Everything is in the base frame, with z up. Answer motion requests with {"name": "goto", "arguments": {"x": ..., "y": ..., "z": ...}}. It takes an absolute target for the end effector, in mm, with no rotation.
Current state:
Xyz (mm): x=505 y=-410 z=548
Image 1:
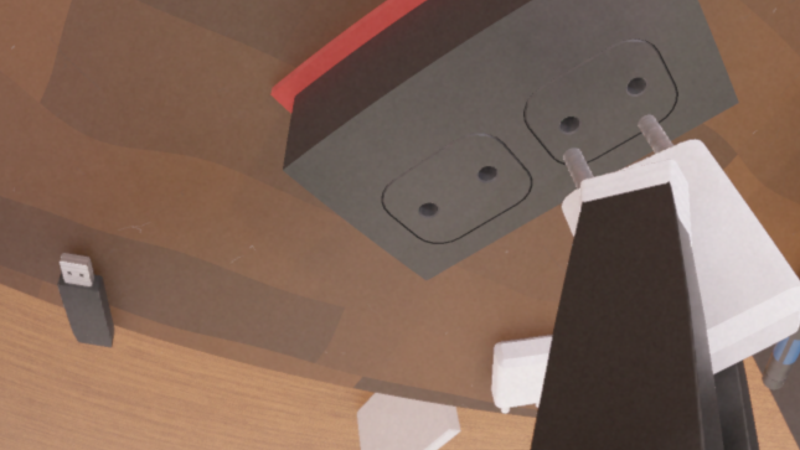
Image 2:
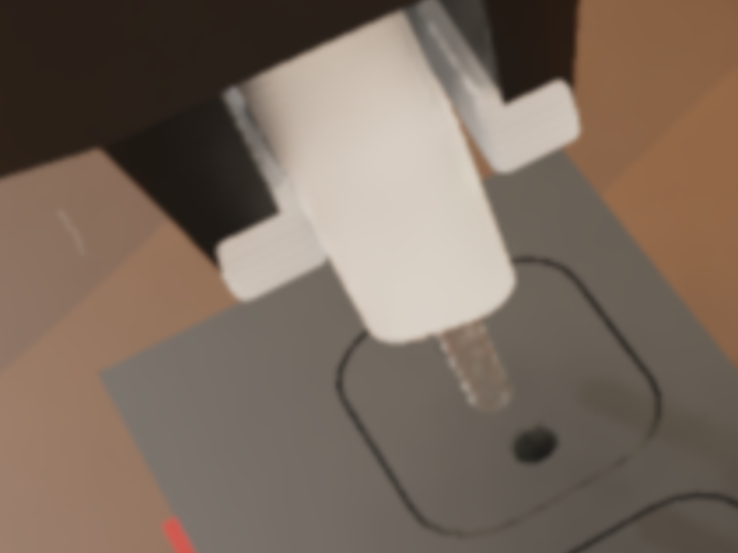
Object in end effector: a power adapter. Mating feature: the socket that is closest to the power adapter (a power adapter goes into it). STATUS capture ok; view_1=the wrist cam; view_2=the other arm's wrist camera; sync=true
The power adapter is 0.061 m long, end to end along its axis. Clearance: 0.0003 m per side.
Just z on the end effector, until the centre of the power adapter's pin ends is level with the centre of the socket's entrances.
{"name": "goto", "arguments": {"x": 505, "y": -410, "z": 537}}

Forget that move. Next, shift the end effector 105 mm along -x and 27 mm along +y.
{"name": "goto", "arguments": {"x": 400, "y": -383, "z": 548}}
